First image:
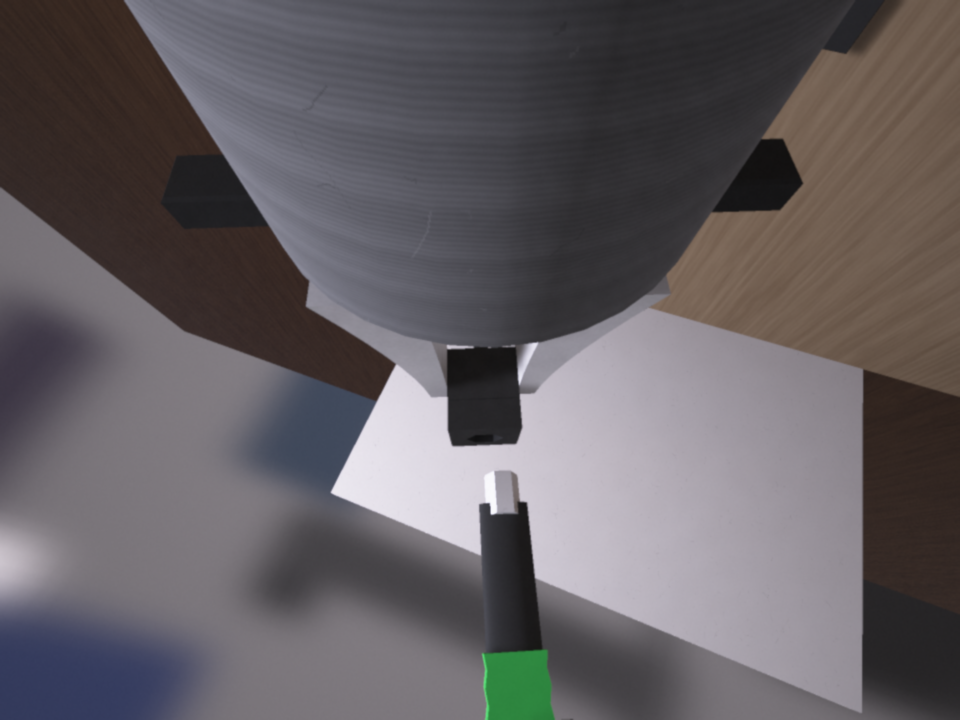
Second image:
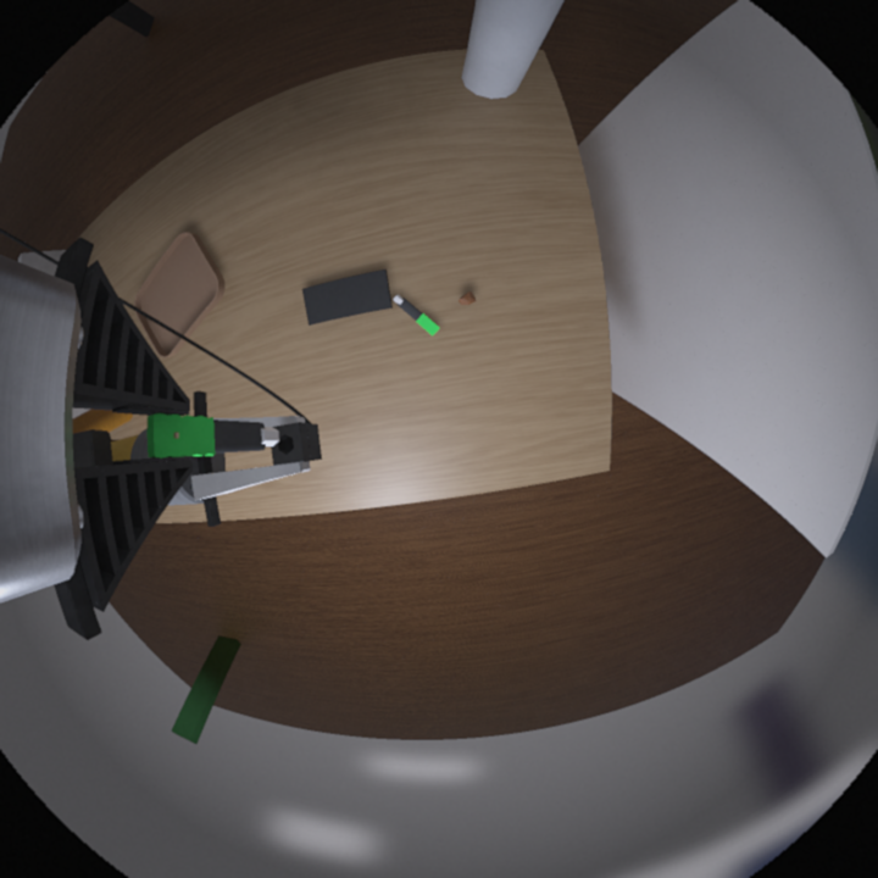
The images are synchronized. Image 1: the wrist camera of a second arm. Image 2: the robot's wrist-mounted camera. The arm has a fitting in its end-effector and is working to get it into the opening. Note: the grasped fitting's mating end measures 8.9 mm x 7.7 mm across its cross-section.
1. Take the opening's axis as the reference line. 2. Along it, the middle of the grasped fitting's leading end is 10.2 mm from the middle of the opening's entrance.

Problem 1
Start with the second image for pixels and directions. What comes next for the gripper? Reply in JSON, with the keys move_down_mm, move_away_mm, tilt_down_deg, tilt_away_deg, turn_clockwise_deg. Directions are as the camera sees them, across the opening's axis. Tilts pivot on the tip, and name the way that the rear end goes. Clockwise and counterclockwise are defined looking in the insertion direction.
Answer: {"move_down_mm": 3.7, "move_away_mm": -1.4, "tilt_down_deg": 0, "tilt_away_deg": -8, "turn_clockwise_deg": -3}
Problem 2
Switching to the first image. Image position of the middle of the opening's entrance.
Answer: (484, 438)
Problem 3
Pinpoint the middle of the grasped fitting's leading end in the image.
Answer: (501, 474)
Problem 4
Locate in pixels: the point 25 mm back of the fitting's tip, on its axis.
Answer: (508, 578)
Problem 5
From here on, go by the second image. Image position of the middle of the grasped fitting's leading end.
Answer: (272, 436)
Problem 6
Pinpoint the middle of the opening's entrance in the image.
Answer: (285, 444)
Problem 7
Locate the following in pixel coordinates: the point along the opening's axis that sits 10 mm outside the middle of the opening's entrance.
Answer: (275, 444)
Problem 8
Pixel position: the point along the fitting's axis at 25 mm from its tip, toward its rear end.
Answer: (235, 436)
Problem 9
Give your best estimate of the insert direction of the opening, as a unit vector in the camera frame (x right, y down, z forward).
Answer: [0.04, 0.00, 1.00]
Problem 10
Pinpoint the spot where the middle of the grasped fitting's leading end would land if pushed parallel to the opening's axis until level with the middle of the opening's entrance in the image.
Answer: (283, 436)
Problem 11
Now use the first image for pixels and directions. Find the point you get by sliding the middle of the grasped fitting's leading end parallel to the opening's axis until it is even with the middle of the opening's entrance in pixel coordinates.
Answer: (498, 437)
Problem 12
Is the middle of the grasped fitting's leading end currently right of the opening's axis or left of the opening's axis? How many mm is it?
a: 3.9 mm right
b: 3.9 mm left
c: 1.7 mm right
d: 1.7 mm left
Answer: a
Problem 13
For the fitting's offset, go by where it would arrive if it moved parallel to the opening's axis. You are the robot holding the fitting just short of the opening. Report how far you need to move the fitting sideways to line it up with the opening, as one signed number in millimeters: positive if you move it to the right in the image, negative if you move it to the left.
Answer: -3.9 mm
